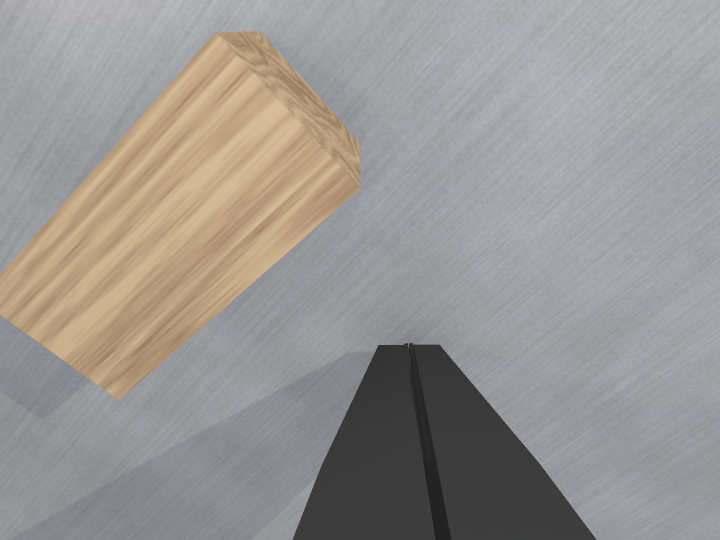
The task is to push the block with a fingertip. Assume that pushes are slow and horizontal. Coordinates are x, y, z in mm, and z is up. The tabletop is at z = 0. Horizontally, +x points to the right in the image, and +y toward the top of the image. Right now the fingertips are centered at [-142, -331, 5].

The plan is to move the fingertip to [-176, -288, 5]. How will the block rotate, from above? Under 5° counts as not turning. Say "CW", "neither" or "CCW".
CCW
